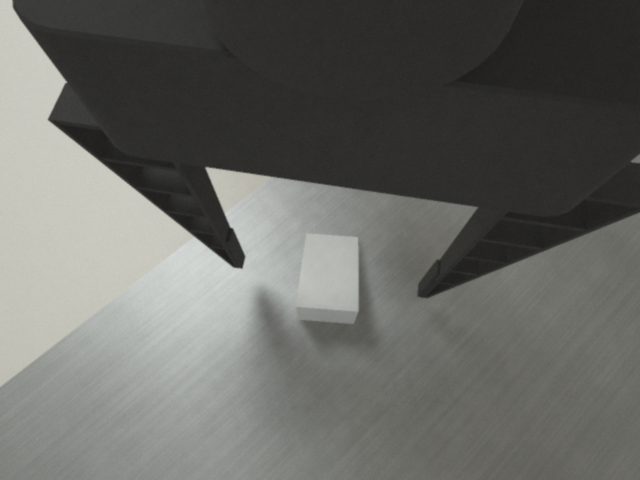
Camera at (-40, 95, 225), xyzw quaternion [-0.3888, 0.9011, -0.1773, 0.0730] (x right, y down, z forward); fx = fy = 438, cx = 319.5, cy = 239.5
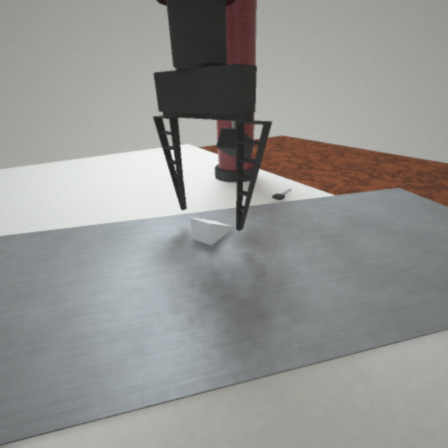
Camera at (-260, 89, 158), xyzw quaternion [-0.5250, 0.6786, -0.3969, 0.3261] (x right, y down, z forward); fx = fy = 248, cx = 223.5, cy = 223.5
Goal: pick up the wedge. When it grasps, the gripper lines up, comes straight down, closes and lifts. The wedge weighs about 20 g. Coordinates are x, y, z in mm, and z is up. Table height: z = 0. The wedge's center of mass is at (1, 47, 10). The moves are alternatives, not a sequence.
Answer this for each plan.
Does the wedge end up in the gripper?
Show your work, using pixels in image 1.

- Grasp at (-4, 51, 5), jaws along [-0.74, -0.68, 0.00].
Open fingertips: (249, 292) and (412, 303)
Their height above the table: 5 mm
Way in: clear.
The fingers overlap it by 20 mm from their tips.
Width at the pads: 28 mm
Once gripped, the pads press on it head-on.
Weight: about 20 g
Center of mass: (328, 284), 6 mm horizontally from the middle of where it's gripped
The pads can hold that.
Answer: Yes.

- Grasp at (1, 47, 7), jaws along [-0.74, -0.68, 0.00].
Open fingertips: (249, 280) and (411, 291)
Their height above the table: 7 mm
Way in: clear.
The fingers overlap it by 15 mm from their tips.
Width at the pads: 28 mm
Once gripped, the pads press on it head-on.
Weight: about 20 g
Center of mass: (328, 284), 0 mm horizontally from the middle of where it's gripped
The pads can hold that.
Answer: Yes.

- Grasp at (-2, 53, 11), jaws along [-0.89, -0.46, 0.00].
Open fingertips: (247, 269) and (405, 323)
Their height above the table: 11 mm
Way in: clear.
The fingers overlap it by 17 mm from their tips.
Width at the pads: 30 mm
Once gripped, the pads press on it about 15° from head-on.
Weight: about 20 g
Center of mass: (328, 284), 7 mm horizontally from the middle of where it's gripped
The pads can hold that.
Answer: Yes.
